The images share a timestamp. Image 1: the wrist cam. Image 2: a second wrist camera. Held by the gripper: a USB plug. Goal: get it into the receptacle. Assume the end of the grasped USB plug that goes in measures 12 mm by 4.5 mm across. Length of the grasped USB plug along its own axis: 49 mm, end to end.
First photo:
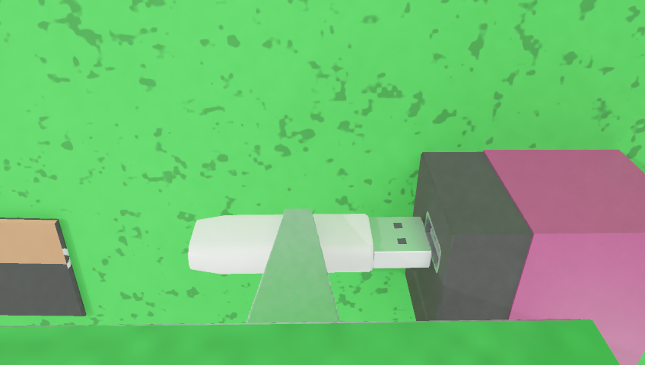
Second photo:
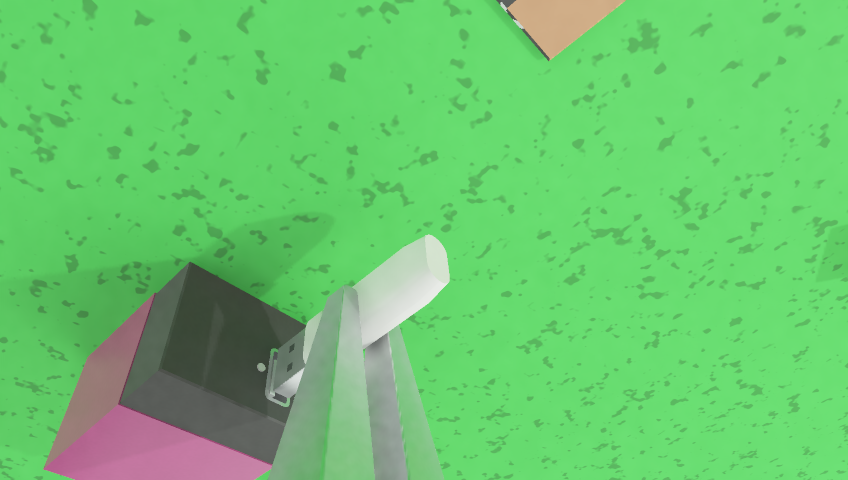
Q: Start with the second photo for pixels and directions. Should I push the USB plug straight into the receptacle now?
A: Yes. It's lined up and straight, so guide it straight in.
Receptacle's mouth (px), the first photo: [432, 241]
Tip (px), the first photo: [425, 241]
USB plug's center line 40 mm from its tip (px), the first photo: [237, 243]
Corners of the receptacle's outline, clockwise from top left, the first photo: [427, 214], [440, 251], [436, 270], [424, 232]
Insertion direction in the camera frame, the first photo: [1.00, 0.00, 0.03]
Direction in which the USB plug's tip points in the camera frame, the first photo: [1.00, -0.01, 0.04]
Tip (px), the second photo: [283, 373]
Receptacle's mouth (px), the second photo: [279, 377]
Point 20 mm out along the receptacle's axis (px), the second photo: [337, 334]
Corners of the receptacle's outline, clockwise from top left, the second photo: [273, 350], [291, 359], [286, 404], [267, 395]
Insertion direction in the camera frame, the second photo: [-0.72, 0.55, 0.42]
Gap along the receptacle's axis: 1.4 mm
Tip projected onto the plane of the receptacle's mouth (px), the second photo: [279, 376]
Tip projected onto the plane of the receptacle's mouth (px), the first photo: [431, 241]
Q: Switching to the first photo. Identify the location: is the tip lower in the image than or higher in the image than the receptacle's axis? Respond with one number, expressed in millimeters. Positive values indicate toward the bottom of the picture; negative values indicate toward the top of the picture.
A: 0.0
